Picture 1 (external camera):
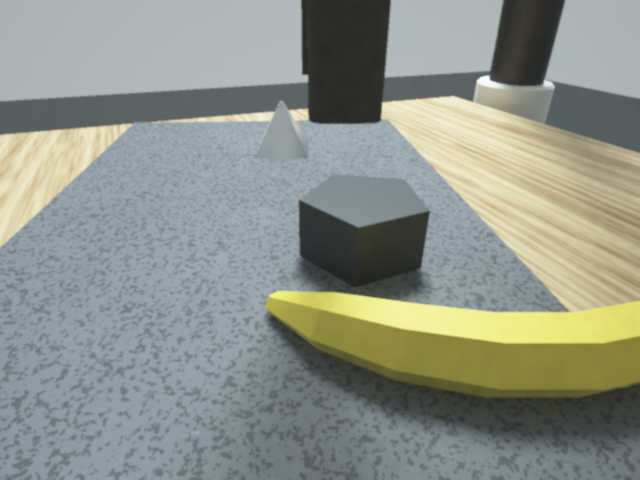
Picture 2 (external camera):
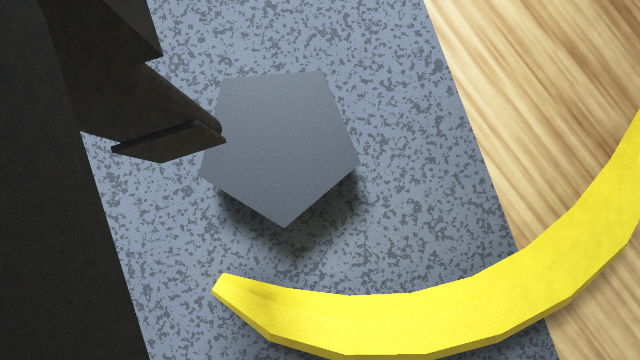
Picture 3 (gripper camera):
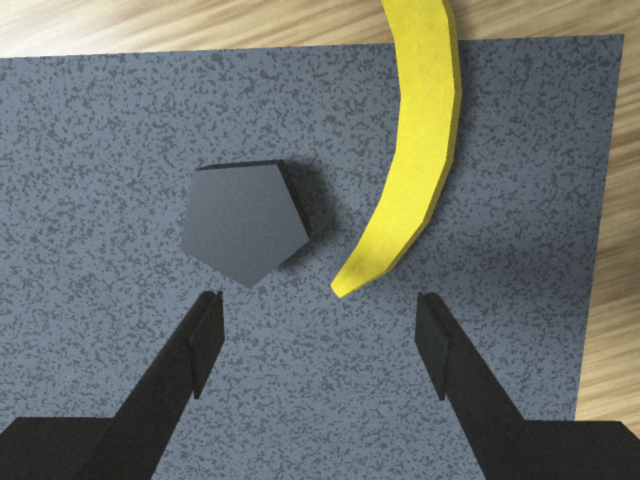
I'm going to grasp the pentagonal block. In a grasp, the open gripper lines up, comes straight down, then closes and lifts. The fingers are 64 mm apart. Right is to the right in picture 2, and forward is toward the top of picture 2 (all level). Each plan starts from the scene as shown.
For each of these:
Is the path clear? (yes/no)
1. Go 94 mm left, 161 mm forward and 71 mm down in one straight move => no
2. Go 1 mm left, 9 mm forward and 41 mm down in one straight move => yes
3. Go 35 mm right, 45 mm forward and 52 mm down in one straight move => yes
